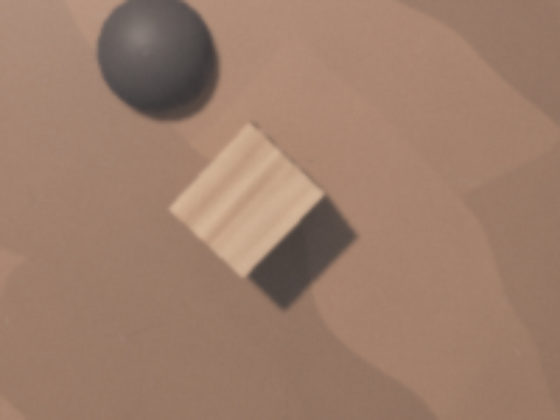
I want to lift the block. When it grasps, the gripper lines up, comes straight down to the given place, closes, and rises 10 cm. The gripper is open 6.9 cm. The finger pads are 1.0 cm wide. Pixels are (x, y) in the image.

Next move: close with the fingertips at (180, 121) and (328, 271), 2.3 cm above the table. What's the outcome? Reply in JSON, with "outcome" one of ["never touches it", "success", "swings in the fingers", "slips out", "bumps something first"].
{"outcome": "success"}
